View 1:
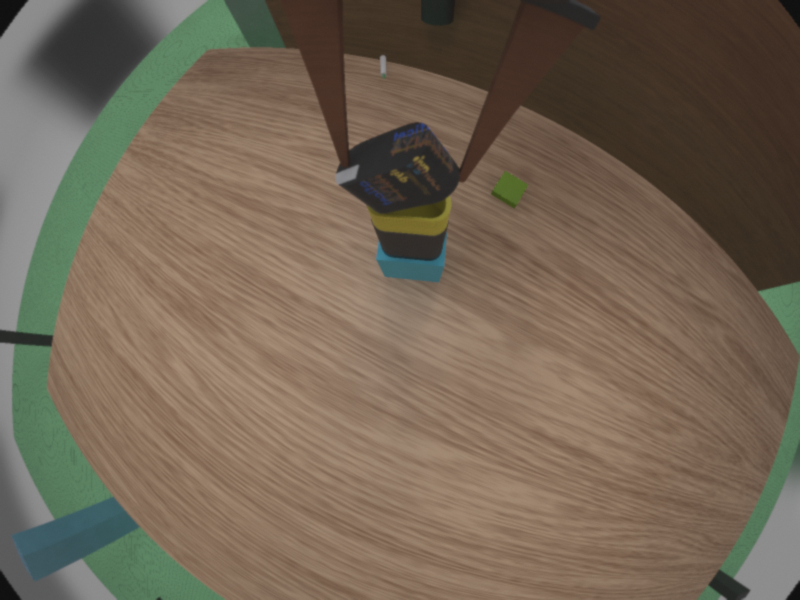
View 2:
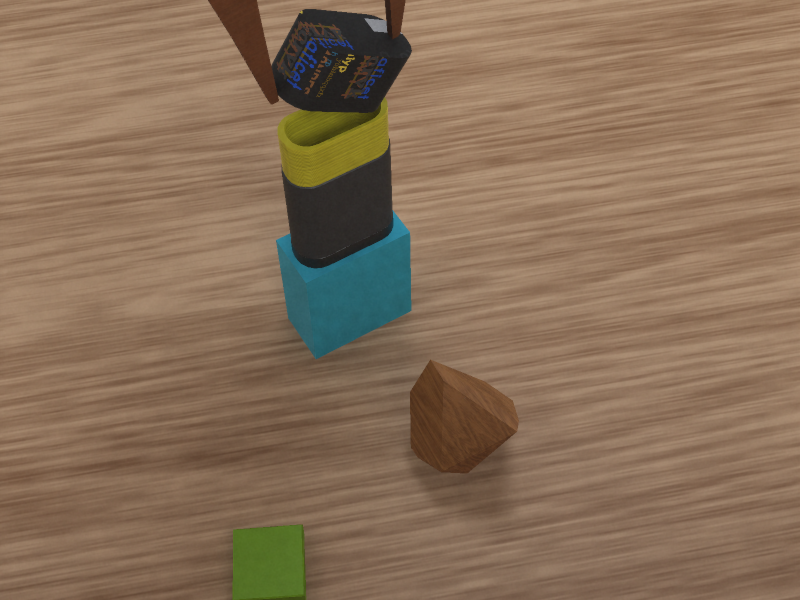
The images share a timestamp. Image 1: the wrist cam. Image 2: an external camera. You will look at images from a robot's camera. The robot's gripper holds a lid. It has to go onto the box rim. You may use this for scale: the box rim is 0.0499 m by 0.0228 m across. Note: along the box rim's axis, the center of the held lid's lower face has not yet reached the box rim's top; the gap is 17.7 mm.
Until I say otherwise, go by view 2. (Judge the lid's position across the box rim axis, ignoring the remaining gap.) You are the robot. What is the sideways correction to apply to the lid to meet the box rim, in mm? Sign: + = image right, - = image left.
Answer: +3 mm
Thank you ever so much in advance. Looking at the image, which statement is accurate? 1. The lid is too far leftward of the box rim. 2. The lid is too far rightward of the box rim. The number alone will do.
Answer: 1
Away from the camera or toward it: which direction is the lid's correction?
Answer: Away from the camera.
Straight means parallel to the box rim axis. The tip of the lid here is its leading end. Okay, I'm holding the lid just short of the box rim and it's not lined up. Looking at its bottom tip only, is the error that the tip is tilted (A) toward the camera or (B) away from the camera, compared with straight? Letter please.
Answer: A
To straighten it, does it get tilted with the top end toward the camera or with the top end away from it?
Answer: Top toward
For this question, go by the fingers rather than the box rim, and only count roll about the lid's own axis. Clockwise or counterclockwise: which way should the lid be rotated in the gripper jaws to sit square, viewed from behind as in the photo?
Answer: Counterclockwise
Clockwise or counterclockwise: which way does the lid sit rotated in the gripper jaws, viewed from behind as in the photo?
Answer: Clockwise
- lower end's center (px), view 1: (412, 186)
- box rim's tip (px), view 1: (408, 200)
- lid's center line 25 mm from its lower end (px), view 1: (384, 159)
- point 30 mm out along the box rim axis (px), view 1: (406, 173)
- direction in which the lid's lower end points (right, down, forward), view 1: [0.55, 0.24, 0.80]
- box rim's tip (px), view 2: (332, 117)
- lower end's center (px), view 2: (323, 90)
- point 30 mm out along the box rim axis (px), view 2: (328, 66)
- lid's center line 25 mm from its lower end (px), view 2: (351, 43)
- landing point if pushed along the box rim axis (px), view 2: (326, 119)
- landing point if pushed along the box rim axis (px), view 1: (413, 201)
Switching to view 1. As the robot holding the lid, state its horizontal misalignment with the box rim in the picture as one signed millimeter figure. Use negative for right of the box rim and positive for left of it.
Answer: -3 mm
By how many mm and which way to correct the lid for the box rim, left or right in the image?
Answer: 3 mm left
